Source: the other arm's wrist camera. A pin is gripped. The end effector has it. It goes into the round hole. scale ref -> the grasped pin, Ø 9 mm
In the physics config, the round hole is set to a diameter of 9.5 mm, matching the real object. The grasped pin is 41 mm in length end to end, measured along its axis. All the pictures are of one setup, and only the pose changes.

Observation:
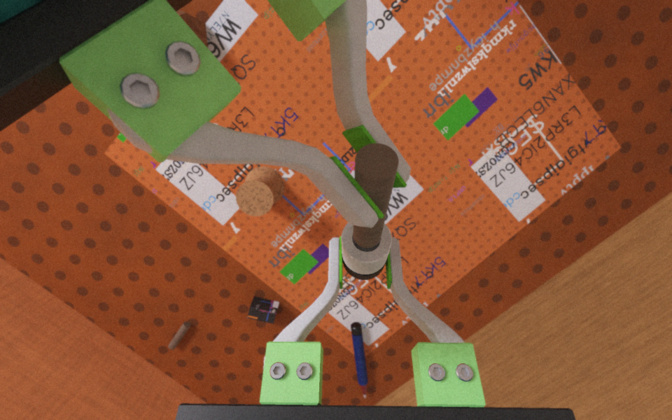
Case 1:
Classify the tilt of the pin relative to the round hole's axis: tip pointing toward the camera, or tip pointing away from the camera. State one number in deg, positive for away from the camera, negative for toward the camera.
0
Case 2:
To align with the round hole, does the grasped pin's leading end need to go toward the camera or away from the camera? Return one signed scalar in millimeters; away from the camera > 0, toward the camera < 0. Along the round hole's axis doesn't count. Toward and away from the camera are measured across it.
0.0
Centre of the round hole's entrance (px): [366, 238]
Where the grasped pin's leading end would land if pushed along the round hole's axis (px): [366, 238]

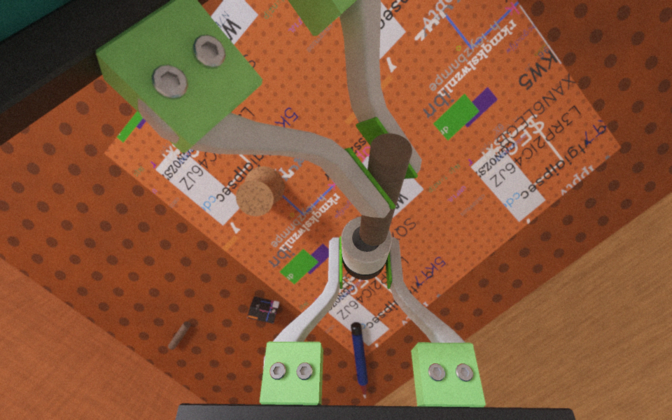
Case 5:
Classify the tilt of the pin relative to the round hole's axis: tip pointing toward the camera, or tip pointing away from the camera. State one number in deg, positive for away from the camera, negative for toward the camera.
-4
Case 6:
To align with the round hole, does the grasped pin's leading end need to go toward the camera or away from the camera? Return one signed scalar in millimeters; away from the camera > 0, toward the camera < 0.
-1.4
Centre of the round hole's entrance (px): [366, 238]
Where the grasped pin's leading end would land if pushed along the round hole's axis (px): [372, 235]

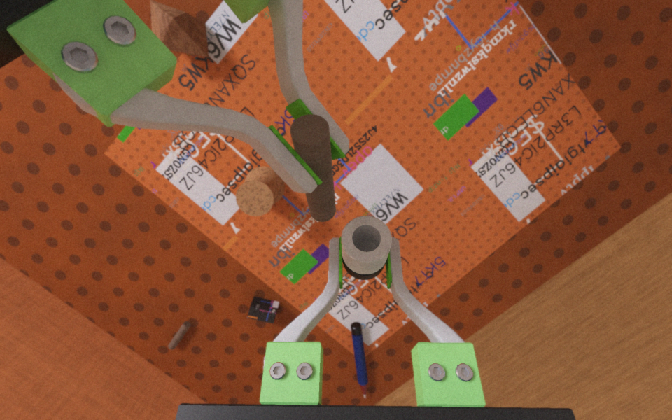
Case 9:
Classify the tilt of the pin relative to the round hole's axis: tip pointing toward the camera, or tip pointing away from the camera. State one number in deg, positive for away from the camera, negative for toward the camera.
-1
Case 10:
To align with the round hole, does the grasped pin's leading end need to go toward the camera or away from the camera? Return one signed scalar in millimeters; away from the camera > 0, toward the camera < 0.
-10.6
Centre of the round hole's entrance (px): [366, 238]
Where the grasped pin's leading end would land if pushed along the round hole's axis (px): [323, 210]

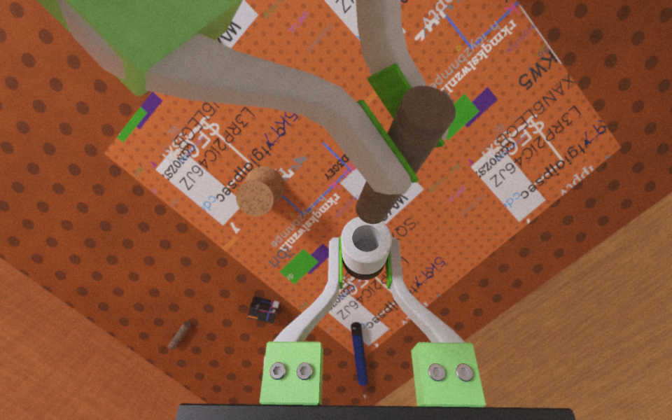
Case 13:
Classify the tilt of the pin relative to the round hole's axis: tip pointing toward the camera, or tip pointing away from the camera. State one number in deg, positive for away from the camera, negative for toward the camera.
1
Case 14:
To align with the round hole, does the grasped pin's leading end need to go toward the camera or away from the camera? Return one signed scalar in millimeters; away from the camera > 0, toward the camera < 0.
-1.3
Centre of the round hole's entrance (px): [366, 238]
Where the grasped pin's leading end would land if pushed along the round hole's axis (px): [367, 234]
